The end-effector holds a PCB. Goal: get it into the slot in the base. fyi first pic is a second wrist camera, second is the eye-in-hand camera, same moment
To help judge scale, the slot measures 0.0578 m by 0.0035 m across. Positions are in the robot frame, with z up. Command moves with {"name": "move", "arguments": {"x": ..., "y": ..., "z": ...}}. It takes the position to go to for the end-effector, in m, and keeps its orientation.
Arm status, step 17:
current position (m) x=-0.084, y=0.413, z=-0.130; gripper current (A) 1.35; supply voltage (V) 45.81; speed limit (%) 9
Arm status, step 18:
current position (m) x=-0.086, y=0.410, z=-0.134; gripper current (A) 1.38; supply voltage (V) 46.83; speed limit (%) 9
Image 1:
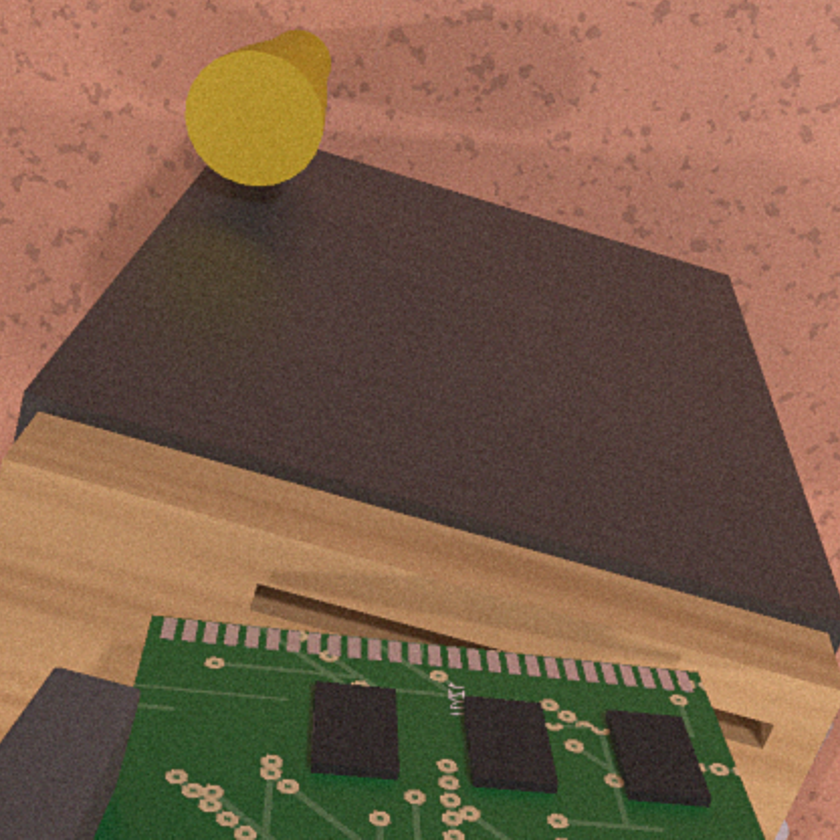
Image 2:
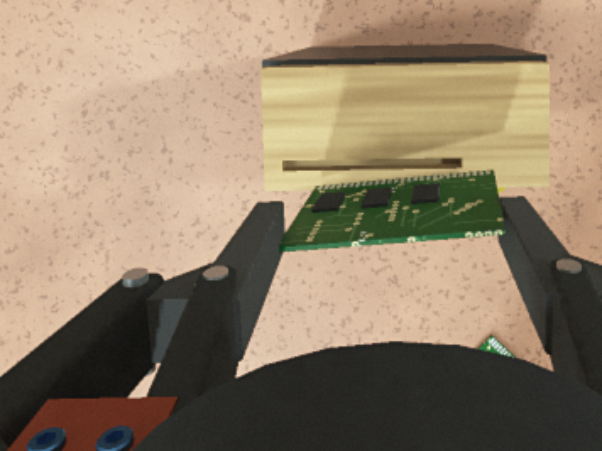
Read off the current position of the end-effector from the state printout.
x=-0.086, y=0.410, z=-0.134
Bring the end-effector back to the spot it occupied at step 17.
{"name": "move", "arguments": {"x": -0.084, "y": 0.413, "z": -0.130}}
